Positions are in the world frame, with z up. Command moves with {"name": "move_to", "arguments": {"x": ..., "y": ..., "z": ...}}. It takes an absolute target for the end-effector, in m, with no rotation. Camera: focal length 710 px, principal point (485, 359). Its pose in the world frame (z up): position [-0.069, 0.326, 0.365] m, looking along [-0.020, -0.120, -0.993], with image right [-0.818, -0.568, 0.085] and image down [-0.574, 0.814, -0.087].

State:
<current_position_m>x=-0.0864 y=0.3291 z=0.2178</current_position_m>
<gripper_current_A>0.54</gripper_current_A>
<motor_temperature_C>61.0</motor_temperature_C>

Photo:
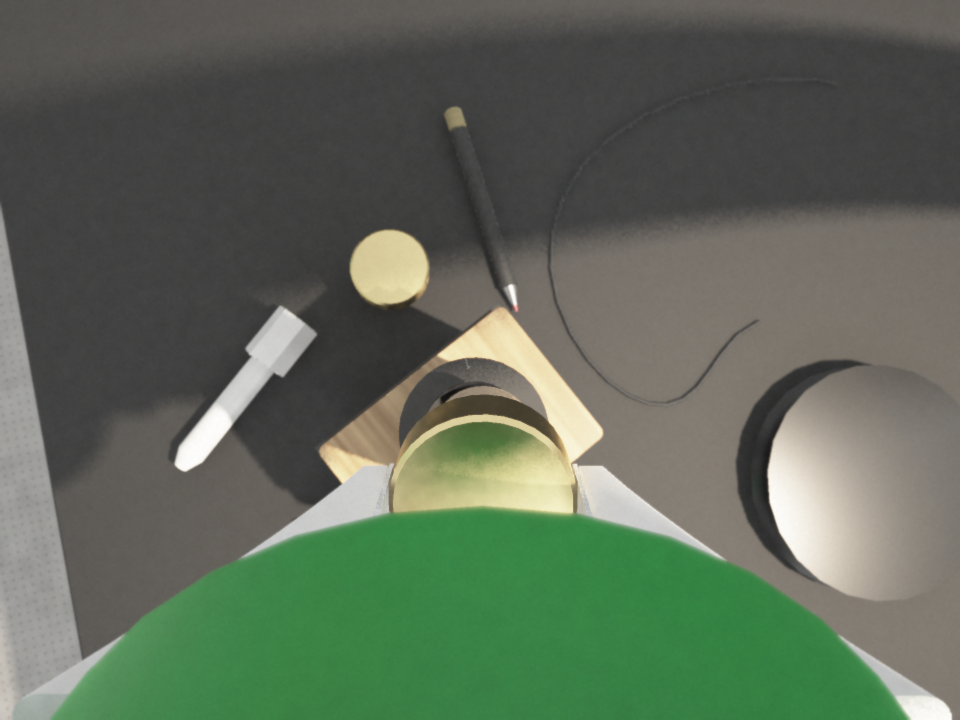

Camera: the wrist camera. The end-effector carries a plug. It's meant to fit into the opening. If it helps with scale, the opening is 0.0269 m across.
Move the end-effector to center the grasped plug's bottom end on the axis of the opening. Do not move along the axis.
{"name": "move_to", "arguments": {"x": -0.0855, "y": 0.3297, "z": 0.2178}}
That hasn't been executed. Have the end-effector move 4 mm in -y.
{"name": "move_to", "arguments": {"x": -0.0864, "y": 0.3251, "z": 0.2178}}
